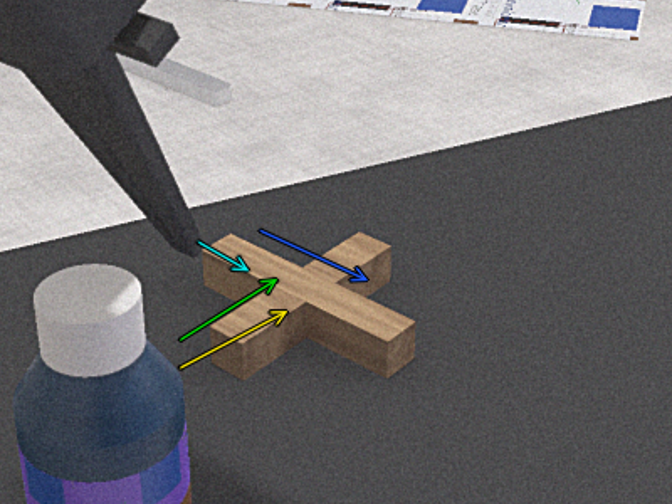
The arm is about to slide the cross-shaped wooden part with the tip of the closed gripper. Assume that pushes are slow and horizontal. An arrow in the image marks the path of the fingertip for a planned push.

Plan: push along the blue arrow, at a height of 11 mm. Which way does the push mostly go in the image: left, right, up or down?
right

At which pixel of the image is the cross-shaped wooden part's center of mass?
(304, 302)

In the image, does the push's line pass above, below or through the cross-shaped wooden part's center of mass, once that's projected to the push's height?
Above it

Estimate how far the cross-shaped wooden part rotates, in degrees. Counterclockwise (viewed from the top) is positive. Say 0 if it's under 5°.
-28
